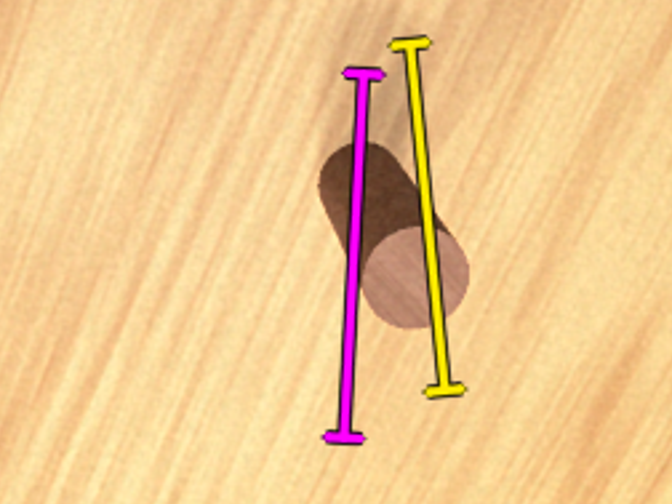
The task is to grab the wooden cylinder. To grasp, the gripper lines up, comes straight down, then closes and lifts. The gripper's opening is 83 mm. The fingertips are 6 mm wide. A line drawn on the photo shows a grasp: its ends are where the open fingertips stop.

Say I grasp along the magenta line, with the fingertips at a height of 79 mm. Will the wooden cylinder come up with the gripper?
No.
